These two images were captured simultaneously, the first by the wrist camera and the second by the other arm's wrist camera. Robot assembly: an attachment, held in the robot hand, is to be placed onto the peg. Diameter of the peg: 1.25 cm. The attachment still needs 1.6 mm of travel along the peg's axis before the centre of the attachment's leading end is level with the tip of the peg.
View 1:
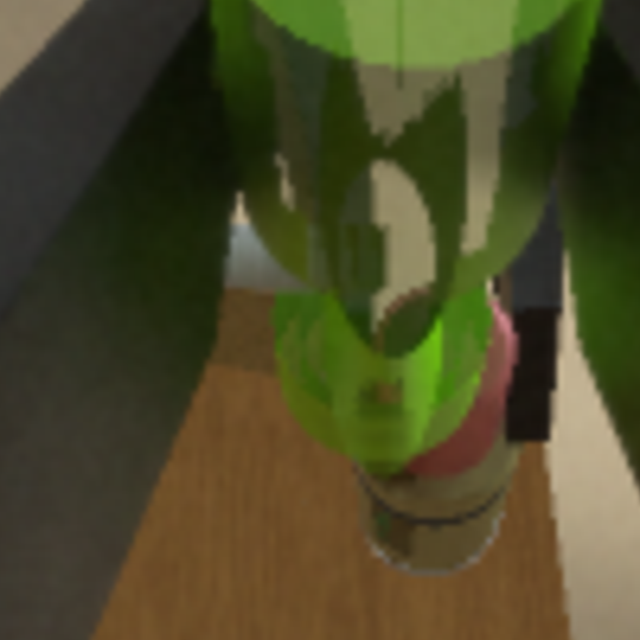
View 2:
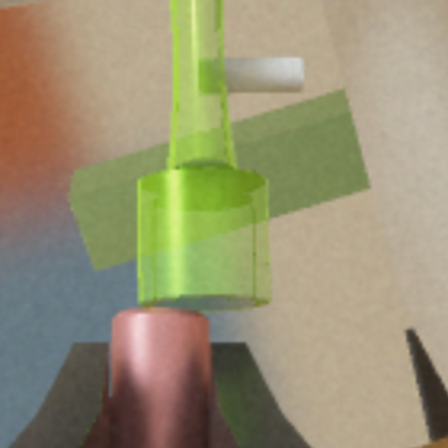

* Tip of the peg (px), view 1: (444, 347)
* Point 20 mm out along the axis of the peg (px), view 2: (162, 164)

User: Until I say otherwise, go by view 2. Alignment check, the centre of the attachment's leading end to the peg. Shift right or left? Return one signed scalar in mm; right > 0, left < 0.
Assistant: -5.7

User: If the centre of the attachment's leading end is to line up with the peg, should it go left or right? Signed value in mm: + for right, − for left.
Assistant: -5.7
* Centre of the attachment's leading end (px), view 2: (205, 304)
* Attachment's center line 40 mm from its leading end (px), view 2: (197, 17)
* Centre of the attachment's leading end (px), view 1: (379, 366)
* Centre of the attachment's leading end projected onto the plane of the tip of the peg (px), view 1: (379, 369)
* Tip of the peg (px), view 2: (161, 314)

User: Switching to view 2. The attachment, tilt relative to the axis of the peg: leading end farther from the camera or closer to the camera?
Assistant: Farther

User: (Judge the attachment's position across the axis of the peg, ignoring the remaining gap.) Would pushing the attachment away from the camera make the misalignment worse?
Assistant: Yes

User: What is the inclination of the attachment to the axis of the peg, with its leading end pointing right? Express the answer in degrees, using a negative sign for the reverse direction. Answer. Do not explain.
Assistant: +1
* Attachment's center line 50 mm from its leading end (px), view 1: (392, 171)
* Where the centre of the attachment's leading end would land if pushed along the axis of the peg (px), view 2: (205, 316)
